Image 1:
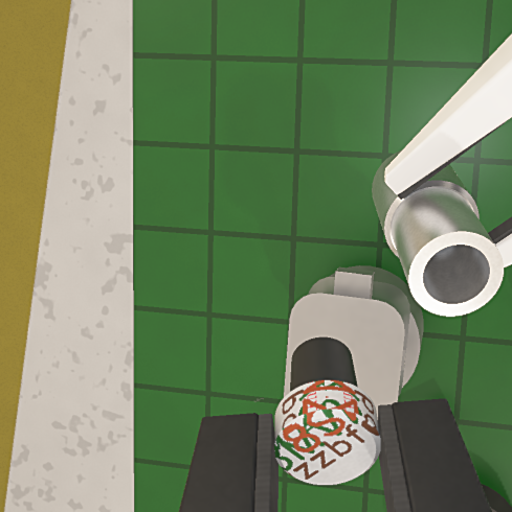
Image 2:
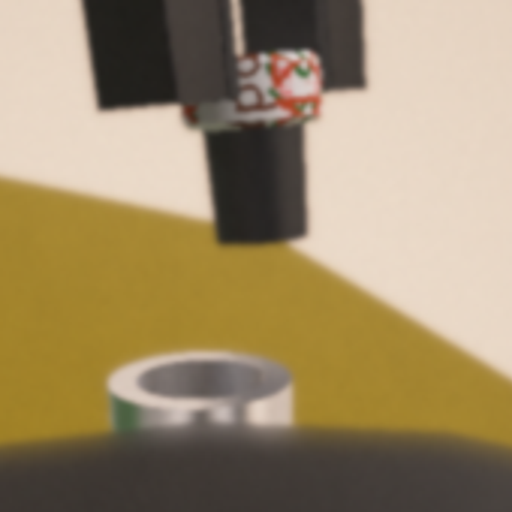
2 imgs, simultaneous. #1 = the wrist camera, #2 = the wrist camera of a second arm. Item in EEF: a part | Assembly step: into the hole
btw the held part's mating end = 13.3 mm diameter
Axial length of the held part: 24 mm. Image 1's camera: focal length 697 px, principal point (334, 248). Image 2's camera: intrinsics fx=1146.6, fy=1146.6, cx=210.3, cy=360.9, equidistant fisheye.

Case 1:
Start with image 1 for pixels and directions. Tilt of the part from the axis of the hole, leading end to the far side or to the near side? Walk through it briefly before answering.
Leading end at (321, 360)
20 mm back along its center line: (327, 434)
If it were straight, that would be at (328, 427)
The difference has a component of 7.1 px to the far side
At about 4.41 px/mm, that's 7.1 / 4.41 = 1.6 mm
Its back end leans asin(1.6 / 20) = 5° that way, so its leading end points to the near side
=> near side

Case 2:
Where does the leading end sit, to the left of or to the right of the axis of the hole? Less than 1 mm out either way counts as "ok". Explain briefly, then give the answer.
Leading end at (321, 360), hole at (456, 275)
Gap along the axis ≈ 9.3 mm
Pushed straight in, it lands at (319, 335)
Its miss has a component of 148.4 px left
Scale that way ≈ 4.74 px/mm
Offset = 148.4 / 4.74 = 31.3 mm
=> left

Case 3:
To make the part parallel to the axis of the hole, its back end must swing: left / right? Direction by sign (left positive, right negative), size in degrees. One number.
-2

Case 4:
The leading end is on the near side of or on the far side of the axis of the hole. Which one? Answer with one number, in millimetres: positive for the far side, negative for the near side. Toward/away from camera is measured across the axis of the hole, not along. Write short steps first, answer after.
Image 1: leading end at (321, 360), hole at (456, 275)
Image 2: leading end at (262, 238), hole at (199, 378)
Let g be the gap along the axis, d the offset away from image 1's camera, and s the offset to the right in image 1
s ≈ -31.3 mm
In image 1 it looks 4.2 mm out along the axis: 0.53 g + 0.83 d + 0.17 s = 4.2
In image 2 it looks 18.2 mm out along the axis: 0.95 g + 0.14 d - 0.27 s = 18.2
Solving: g = 9.5 mm, d = 5.4 mm
=> 5.4

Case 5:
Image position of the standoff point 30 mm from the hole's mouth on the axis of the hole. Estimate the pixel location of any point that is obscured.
(497, 359)

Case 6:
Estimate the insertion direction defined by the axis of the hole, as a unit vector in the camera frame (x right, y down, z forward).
[-0.08, -0.44, 0.89]

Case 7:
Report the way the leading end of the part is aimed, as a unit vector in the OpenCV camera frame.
[-0.06, -0.52, 0.85]

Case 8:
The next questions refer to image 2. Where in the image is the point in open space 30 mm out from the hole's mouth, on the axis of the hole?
(190, 101)

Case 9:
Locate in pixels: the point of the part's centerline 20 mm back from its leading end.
(250, 88)

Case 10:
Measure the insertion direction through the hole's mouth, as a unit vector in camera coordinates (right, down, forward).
[0.03, 0.96, 0.29]

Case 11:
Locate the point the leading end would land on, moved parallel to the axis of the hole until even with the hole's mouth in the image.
(263, 306)
